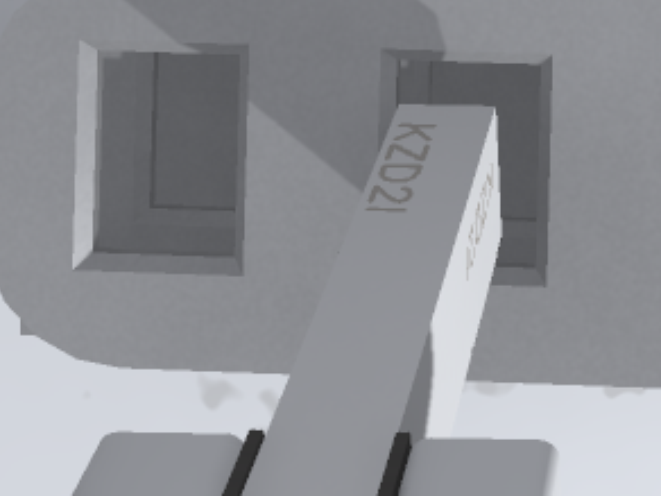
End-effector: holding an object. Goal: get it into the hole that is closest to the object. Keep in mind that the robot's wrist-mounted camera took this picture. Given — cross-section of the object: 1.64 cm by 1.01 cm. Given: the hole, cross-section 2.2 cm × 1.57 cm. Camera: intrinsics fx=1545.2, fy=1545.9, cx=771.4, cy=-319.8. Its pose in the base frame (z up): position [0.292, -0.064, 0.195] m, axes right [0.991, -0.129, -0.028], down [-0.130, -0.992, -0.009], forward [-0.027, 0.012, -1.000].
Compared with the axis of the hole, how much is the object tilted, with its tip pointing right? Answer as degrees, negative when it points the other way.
-1

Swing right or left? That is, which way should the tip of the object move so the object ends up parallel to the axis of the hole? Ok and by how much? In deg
Right, 1 degree

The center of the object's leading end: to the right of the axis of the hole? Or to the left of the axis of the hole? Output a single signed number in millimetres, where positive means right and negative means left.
-0.6

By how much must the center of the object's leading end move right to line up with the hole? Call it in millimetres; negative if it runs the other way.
0.6

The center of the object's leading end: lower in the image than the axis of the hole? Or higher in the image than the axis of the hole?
Higher

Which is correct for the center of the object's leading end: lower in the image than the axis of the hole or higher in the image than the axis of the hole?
Higher
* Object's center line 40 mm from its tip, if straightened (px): [334, 323]
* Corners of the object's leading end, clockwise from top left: [404, 105], [492, 107], [498, 231], [412, 229]
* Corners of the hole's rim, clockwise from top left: [393, 62], [538, 67], [533, 272], [388, 267]
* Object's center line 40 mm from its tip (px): [353, 474]
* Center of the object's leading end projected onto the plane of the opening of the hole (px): [458, 161]

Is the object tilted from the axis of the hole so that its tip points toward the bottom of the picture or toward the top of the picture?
Up

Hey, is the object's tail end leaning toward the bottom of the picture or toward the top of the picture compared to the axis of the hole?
Down
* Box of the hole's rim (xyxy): [388, 62, 538, 272]

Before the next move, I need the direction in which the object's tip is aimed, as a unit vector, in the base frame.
[0.02, 0.33, -0.94]

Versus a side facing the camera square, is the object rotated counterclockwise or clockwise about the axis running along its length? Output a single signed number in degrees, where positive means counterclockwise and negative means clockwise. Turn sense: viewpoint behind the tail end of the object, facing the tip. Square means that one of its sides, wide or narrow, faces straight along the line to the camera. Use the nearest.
18
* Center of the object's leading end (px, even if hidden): [452, 169]

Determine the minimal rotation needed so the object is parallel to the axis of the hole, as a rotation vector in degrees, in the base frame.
[-19, 1, 0]
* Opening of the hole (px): [463, 167]
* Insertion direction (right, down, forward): [0.03, 0.01, 1.00]
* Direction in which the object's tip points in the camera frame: [0.00, -0.32, 0.95]
